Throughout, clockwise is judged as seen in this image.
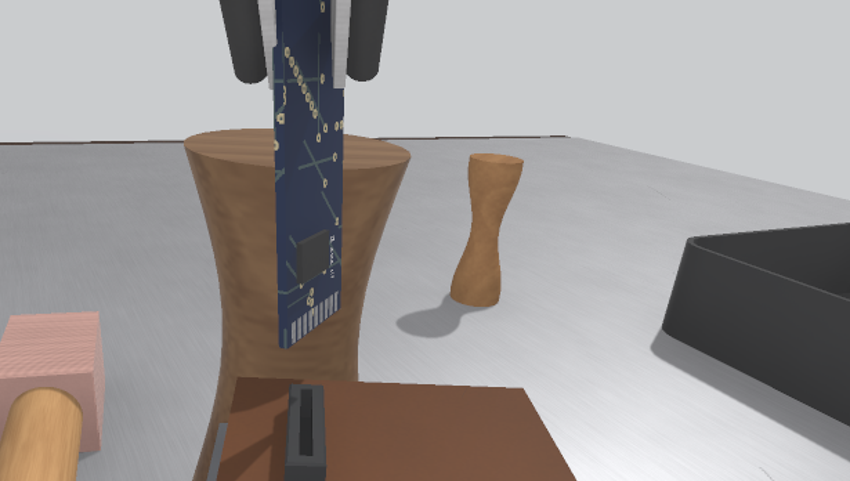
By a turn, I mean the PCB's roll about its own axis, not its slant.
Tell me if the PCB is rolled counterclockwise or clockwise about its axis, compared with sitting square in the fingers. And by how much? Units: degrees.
Clockwise, 27 degrees

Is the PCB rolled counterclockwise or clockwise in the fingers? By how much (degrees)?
Clockwise, 27 degrees
